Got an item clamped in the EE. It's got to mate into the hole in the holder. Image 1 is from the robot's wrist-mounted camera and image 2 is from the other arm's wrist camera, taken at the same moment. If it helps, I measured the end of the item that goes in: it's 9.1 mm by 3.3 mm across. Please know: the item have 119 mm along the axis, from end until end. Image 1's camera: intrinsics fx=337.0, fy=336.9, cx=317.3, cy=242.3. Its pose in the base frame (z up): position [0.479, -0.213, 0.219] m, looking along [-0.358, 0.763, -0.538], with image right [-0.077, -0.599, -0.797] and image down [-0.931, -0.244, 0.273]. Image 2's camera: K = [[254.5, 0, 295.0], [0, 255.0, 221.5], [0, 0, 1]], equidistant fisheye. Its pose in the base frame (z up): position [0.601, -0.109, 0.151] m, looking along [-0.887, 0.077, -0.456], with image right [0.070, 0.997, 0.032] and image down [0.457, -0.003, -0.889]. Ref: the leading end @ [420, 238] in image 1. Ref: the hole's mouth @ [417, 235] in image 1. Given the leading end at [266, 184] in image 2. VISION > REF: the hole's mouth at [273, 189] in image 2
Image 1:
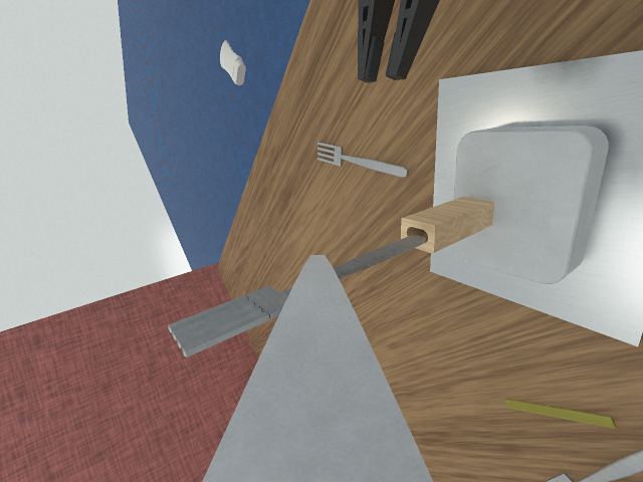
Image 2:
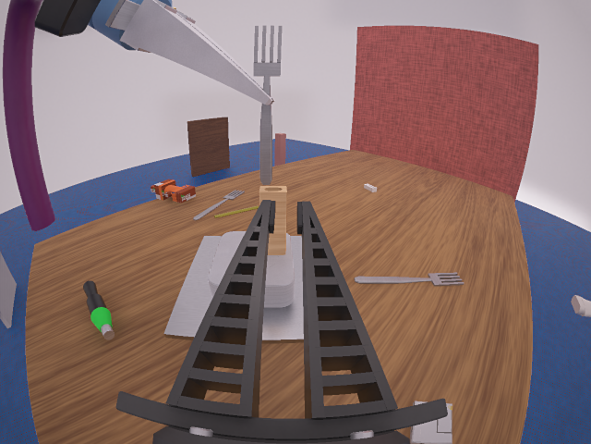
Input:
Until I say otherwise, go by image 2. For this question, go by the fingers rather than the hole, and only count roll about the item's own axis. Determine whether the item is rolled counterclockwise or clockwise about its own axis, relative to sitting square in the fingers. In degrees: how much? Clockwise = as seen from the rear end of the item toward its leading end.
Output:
8.3 degrees counterclockwise
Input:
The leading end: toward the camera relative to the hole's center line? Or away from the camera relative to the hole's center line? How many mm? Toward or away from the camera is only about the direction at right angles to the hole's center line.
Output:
1 mm toward
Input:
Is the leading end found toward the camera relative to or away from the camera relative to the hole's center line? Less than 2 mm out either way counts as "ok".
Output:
ok
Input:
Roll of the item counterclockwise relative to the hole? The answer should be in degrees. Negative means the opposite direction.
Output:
+1.0
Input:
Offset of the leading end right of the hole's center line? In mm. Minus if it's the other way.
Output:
-5
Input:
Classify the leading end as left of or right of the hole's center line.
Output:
left
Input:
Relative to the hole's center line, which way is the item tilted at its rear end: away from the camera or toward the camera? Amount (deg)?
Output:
0.0 degrees
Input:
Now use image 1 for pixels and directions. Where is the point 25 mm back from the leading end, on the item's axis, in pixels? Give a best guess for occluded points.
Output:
[386, 252]
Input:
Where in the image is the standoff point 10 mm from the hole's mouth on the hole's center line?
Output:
[404, 240]
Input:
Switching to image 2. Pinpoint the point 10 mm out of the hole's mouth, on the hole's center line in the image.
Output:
[273, 176]
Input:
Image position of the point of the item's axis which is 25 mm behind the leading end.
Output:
[266, 152]
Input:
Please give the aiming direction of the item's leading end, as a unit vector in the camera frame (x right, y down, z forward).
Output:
[-0.03, 0.89, 0.46]
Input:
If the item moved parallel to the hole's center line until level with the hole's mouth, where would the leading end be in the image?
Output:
[266, 189]
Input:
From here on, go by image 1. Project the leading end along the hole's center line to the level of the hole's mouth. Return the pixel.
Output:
[425, 235]
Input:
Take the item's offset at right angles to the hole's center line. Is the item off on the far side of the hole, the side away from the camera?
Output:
No
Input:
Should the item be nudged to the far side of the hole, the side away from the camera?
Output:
Yes
